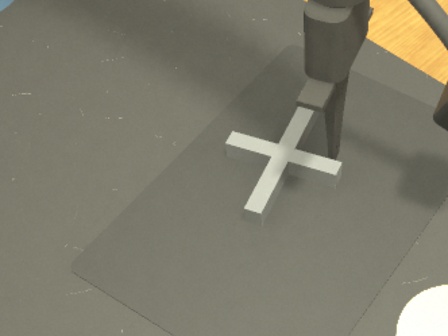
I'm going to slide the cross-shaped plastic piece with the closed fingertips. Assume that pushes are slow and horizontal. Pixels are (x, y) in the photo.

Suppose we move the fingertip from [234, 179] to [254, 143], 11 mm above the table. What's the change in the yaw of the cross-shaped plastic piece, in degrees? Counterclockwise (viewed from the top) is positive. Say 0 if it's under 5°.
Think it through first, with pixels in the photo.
In the photo, it goes mostly up.
The center of mass is at [283, 159].
The push's line passes left of the center of mass.
Pushing up, left of the center of mass, turns it clockwise.
Answer: -18
